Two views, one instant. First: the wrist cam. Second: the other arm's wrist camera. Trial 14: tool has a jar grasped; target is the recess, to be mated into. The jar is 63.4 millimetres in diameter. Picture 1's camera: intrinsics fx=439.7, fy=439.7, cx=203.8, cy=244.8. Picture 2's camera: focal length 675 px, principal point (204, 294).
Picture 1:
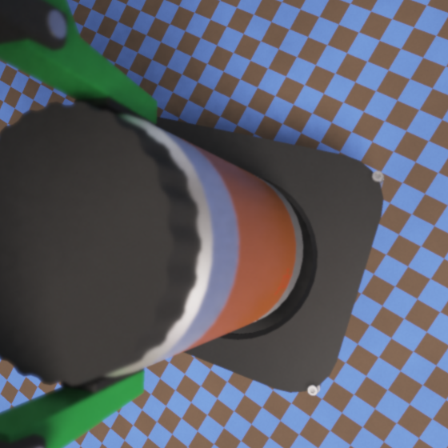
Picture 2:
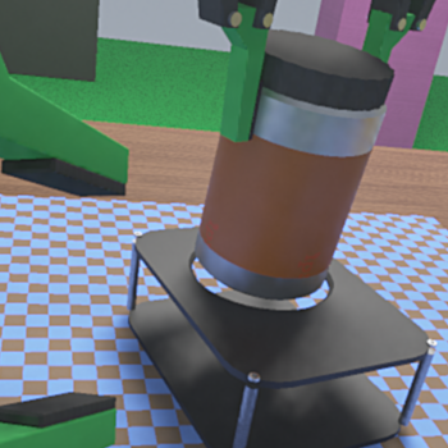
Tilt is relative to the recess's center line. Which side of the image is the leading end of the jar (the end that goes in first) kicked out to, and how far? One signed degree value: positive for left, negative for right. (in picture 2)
5°
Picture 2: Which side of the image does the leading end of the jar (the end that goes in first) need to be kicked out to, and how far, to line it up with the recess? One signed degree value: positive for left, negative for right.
-5°
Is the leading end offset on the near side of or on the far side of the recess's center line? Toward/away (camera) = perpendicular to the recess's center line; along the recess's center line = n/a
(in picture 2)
near side
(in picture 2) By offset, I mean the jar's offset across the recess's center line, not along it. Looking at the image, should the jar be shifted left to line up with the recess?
No
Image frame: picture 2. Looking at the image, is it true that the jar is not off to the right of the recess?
Yes
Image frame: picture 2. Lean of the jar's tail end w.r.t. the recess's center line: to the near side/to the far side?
near side
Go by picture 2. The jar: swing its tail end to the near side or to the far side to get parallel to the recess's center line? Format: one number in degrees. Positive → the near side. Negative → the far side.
-3
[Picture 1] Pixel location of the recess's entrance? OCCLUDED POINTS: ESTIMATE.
(232, 256)
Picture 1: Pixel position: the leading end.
(228, 248)
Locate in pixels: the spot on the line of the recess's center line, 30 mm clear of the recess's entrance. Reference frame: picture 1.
(209, 256)
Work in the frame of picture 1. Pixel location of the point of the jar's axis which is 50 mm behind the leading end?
(167, 246)
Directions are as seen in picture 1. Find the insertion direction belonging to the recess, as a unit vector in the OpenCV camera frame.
[0.34, 0.02, 0.94]
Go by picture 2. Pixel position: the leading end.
(259, 263)
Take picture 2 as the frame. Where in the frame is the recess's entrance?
(261, 270)
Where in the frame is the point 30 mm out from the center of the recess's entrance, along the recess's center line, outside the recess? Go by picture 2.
(272, 213)
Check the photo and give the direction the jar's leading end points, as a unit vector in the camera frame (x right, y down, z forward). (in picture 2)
[-0.20, 0.81, 0.55]
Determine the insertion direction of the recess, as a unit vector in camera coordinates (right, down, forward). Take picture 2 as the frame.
[-0.13, 0.86, 0.49]
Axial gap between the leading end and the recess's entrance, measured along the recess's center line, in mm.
4.9 mm
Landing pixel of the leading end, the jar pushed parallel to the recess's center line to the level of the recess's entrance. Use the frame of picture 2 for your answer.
(257, 272)
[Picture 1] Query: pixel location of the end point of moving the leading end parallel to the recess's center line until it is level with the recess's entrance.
(231, 249)
